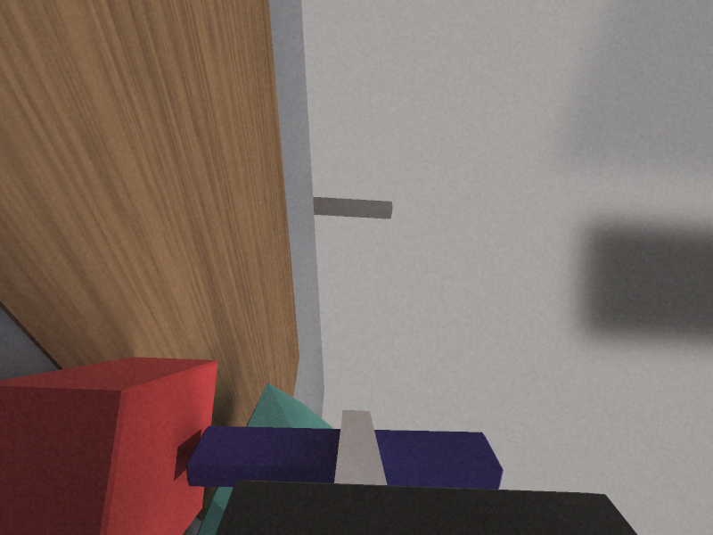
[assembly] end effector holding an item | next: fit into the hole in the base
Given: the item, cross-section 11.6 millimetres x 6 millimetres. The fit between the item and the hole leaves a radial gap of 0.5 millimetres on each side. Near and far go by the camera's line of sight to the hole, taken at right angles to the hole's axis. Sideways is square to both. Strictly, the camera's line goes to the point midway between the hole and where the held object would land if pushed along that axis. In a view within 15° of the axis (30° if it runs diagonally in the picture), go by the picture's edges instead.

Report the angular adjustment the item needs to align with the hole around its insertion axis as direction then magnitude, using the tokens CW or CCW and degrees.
CW 24
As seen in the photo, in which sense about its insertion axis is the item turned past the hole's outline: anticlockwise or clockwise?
anticlockwise
